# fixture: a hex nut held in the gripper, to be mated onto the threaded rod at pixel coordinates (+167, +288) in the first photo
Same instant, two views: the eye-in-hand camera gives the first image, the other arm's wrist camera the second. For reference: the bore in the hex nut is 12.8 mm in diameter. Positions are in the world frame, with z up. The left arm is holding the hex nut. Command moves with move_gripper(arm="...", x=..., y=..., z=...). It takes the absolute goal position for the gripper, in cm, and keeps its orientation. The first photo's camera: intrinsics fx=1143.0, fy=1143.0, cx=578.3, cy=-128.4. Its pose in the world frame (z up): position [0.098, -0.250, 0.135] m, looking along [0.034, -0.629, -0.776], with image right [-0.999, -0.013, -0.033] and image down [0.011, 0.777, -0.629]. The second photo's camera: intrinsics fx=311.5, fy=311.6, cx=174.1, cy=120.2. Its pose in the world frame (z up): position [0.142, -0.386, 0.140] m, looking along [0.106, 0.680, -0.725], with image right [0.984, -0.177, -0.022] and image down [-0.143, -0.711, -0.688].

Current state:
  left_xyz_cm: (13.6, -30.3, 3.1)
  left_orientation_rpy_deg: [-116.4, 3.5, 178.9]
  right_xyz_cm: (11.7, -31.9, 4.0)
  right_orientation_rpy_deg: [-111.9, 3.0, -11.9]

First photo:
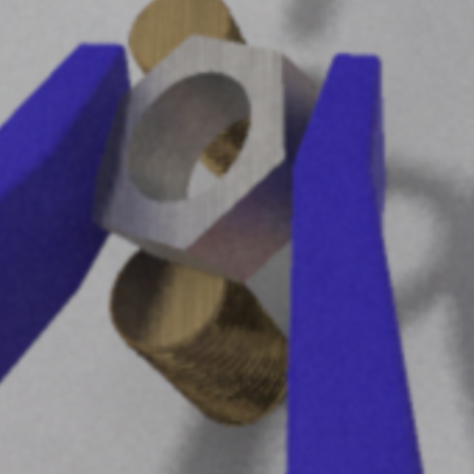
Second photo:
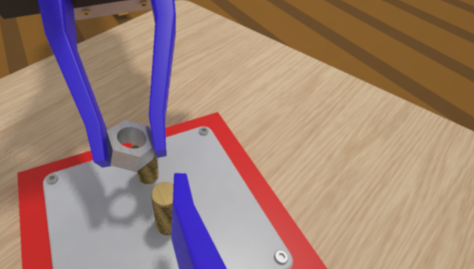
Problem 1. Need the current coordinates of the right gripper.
(11.7, -31.9, 4.0)

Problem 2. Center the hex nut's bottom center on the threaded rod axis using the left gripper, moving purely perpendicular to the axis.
move_gripper(arm="left", x=14.3, y=-29.3, z=3.1)

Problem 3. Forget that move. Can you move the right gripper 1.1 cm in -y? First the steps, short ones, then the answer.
Now at (11.7, -31.9, 4.0)
Move by (0.0, -1.1, 0.0)
x: 11.7 + 0.0 = 11.7
y: -31.9 - 1.1 = -33.0
z: 4.0 + 0.0 = 4.0
Answer: move_gripper(arm="right", x=11.7, y=-33.0, z=4.0)
